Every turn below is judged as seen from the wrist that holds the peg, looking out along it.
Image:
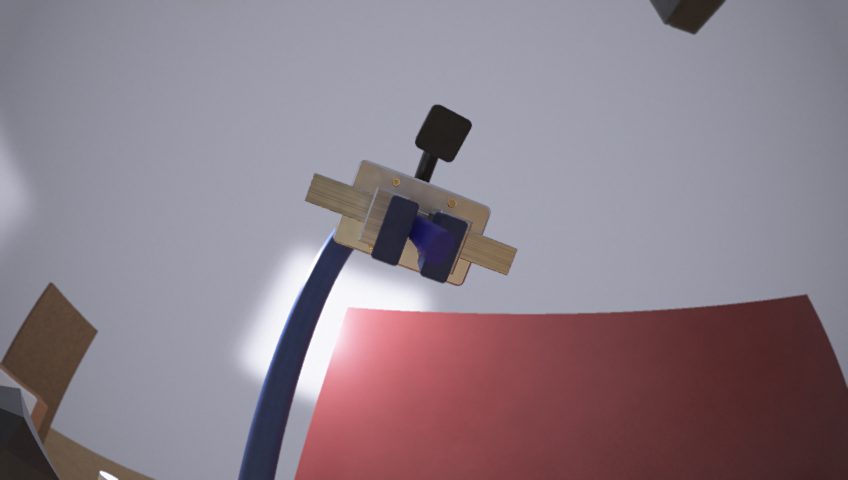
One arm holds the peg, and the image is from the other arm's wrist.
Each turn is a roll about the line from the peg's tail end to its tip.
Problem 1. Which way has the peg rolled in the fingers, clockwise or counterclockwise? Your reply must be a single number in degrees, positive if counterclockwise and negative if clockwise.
15
